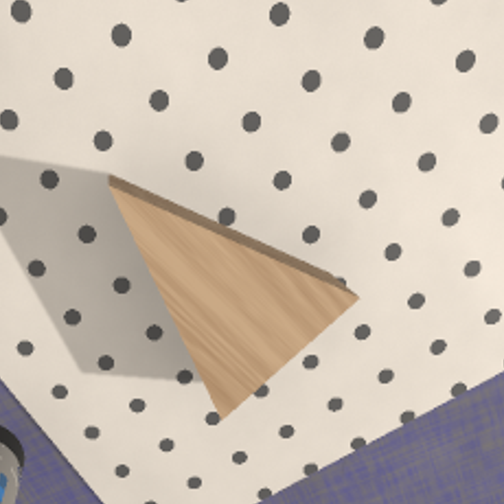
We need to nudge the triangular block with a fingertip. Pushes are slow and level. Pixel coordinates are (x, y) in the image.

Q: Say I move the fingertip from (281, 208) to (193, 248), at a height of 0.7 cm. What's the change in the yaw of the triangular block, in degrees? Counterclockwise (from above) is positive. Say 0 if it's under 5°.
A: 23
